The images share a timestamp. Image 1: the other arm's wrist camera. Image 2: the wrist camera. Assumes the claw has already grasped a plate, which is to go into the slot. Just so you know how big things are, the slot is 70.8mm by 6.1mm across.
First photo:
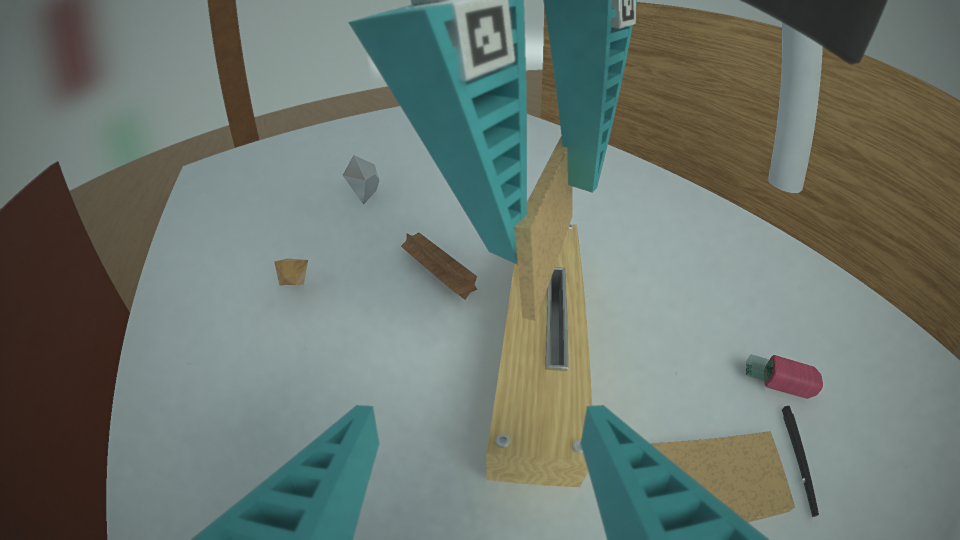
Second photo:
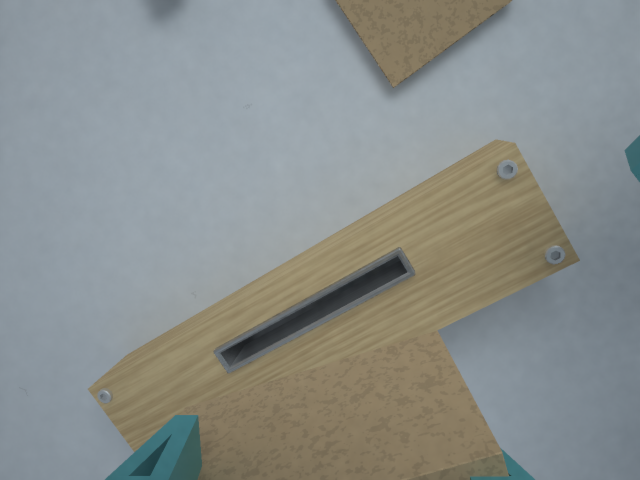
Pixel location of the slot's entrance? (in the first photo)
(557,310)
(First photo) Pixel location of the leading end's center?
(551,260)
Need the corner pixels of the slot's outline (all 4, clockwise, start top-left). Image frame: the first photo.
(551,268), (562,268), (564,364), (550,363)
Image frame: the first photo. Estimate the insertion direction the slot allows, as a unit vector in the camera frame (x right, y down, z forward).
[0.01, 0.80, 0.60]
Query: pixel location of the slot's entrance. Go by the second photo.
(308,315)
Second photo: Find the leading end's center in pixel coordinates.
(311,377)
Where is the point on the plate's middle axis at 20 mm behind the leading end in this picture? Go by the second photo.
(309,427)
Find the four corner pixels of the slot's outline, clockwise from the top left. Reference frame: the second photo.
(219,353), (397,256), (407,272), (229,368)
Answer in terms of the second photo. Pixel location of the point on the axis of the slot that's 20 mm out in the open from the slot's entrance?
(296,343)
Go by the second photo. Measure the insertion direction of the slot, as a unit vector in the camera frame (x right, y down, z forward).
[0.15, -0.24, 0.96]
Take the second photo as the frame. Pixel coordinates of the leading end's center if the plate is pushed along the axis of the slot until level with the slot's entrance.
(328,326)
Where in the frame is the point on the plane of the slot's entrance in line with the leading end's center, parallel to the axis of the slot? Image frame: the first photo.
(544,314)
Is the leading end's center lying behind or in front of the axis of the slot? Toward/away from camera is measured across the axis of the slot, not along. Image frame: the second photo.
Behind
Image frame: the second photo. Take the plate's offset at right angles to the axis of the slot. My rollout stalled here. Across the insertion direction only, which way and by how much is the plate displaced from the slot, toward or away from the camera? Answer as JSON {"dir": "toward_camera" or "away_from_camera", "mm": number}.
{"dir": "away_from_camera", "mm": 1.0}
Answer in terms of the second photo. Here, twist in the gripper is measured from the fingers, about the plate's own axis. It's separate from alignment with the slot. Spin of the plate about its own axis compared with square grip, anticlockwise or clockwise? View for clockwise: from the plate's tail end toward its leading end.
Anticlockwise
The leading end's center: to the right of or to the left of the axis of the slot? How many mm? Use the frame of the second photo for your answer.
7.4 mm right
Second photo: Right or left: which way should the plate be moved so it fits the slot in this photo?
left
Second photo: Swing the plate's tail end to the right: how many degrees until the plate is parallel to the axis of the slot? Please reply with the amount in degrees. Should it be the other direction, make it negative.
-8.7
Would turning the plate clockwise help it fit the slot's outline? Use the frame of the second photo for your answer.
No.
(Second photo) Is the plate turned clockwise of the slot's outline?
Yes.
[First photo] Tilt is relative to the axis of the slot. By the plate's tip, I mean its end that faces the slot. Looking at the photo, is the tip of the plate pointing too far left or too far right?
It's pointing too far right.
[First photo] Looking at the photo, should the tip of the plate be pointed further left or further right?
It should be pointed further left.
